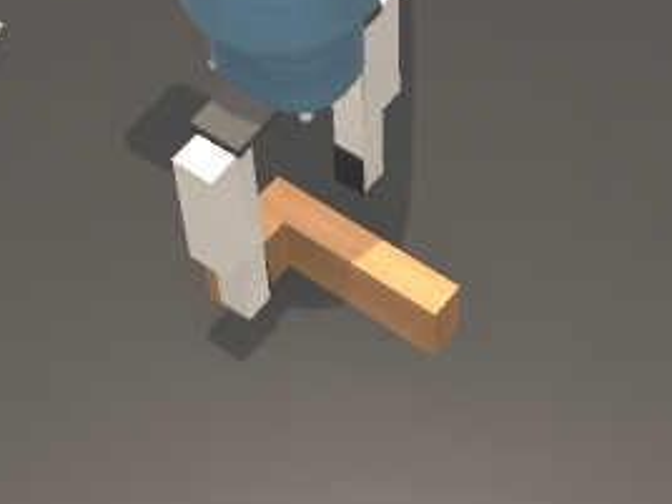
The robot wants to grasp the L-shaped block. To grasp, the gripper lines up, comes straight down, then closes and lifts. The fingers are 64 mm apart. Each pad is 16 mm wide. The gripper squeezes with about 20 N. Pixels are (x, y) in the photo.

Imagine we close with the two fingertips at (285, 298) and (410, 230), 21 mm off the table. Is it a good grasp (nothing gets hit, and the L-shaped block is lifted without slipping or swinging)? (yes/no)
yes
